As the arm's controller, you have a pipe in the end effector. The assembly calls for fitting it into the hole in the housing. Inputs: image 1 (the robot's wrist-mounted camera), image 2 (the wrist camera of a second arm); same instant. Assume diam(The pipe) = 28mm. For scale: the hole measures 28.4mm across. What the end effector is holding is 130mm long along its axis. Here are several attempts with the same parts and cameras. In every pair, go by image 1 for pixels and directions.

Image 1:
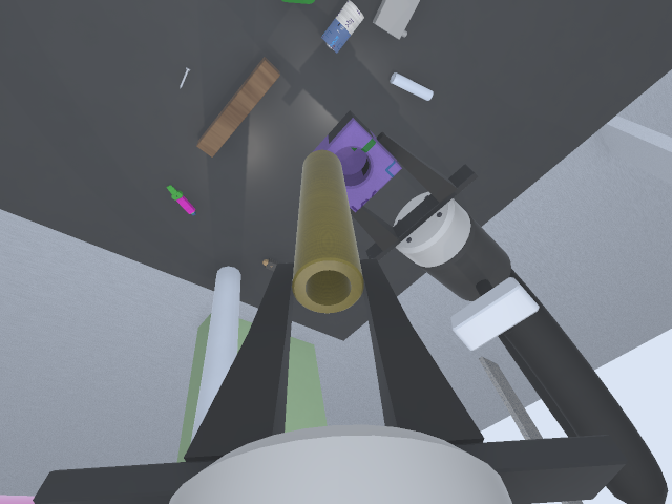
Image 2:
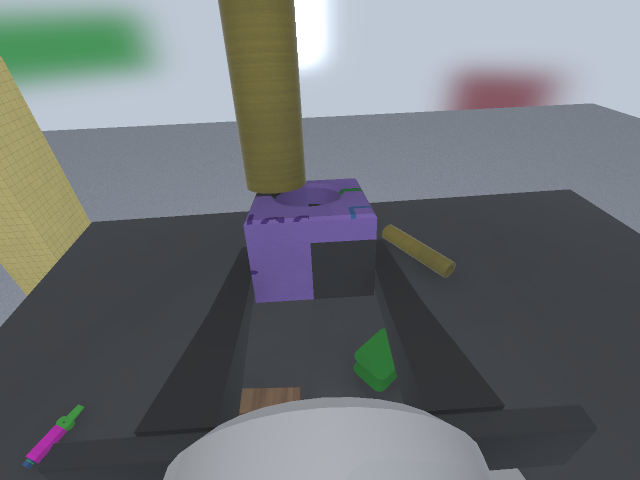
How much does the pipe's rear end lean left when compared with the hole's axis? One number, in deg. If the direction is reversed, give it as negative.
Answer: 0

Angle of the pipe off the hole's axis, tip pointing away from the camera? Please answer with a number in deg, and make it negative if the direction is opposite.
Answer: 0
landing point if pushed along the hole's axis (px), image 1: [322, 169]
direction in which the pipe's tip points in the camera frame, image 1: [-0.05, -0.56, 0.83]

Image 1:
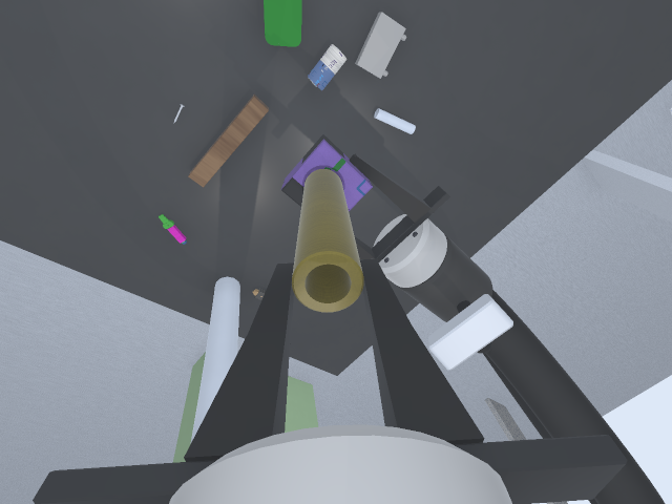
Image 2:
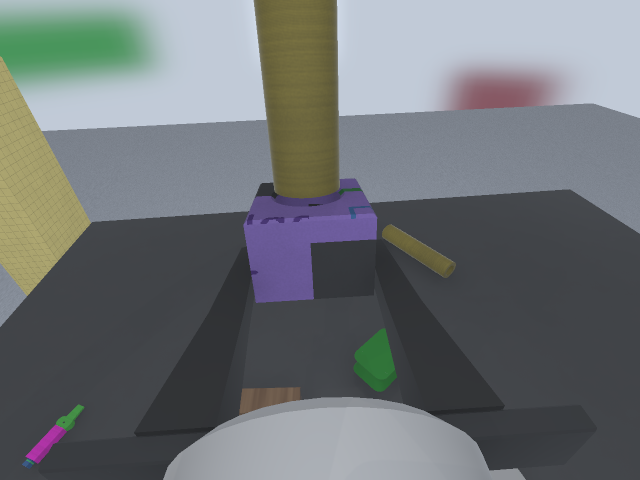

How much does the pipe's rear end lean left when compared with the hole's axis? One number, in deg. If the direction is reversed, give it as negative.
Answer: 0

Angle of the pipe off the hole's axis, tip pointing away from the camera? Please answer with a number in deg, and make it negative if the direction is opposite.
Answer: 0
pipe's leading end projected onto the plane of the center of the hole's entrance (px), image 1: [323, 186]
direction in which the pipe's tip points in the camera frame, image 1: [-0.05, -0.45, 0.89]

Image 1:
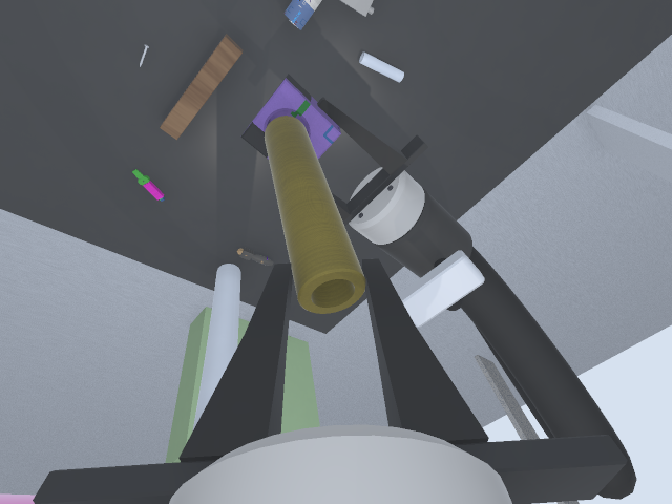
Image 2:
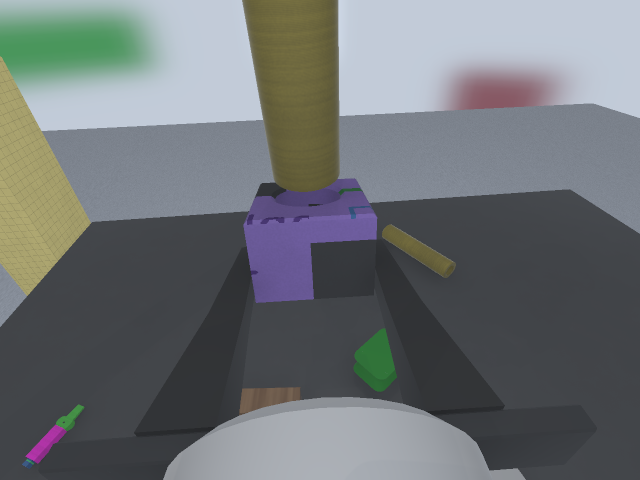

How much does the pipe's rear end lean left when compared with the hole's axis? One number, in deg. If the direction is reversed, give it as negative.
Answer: -11

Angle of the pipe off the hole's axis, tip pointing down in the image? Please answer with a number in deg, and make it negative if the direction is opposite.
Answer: -13
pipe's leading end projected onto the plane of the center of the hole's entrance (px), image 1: [287, 133]
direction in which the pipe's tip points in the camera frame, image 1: [-0.24, -0.70, 0.67]
